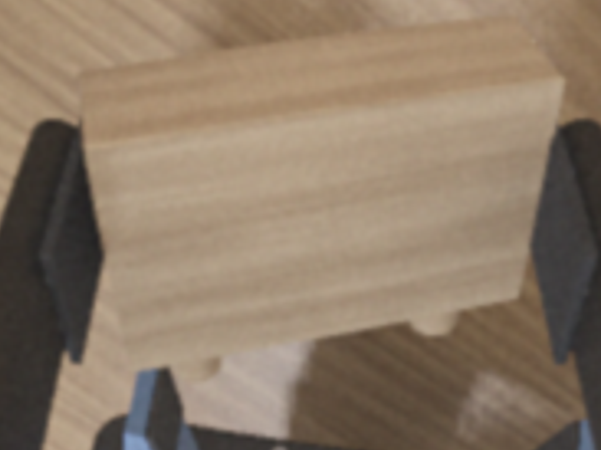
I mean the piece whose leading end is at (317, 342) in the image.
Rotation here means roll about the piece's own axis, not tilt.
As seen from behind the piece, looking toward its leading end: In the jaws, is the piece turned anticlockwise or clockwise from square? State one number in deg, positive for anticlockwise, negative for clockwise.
+14.4
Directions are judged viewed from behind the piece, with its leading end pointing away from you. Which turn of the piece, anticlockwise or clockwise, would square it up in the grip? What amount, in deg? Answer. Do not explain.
clockwise, 14.4°
